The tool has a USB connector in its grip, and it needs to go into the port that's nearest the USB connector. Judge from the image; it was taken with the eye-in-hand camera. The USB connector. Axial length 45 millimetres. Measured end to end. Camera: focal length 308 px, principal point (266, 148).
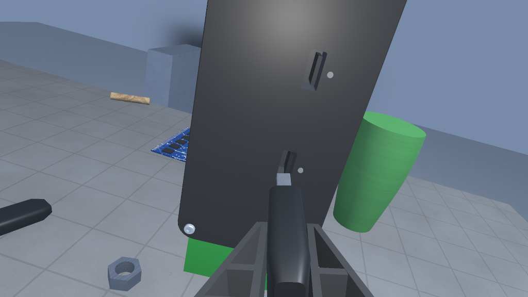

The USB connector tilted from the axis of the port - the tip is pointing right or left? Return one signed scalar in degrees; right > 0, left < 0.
-3.1

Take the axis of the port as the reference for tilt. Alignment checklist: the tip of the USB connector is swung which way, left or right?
left

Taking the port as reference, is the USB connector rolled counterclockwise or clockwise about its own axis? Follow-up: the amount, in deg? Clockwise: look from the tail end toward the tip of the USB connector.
13.6° counterclockwise

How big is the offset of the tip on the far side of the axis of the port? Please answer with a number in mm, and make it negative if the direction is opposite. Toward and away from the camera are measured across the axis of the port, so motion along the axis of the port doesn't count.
+3.0

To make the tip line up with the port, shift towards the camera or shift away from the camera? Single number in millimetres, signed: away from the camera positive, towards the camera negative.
-3.0

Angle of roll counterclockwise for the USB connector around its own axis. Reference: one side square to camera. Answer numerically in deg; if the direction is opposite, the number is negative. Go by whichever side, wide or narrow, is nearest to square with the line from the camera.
-3.3

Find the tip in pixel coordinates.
(283, 188)

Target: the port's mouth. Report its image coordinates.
(286, 166)

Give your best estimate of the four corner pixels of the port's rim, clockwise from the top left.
(283, 149), (297, 153), (288, 182), (275, 179)

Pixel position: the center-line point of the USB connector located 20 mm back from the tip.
(285, 225)

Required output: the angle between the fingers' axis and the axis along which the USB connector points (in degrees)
3.2

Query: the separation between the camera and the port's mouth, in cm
11.4 cm

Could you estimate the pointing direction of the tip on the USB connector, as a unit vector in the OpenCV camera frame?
[0.02, -0.41, 0.91]

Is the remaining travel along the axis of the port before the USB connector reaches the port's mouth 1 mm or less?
no

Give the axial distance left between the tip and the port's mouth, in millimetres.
10.5

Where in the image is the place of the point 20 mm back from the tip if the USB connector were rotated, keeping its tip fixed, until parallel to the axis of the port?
(281, 224)

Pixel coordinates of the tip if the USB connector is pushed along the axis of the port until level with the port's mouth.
(283, 173)

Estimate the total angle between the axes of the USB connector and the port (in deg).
3.2
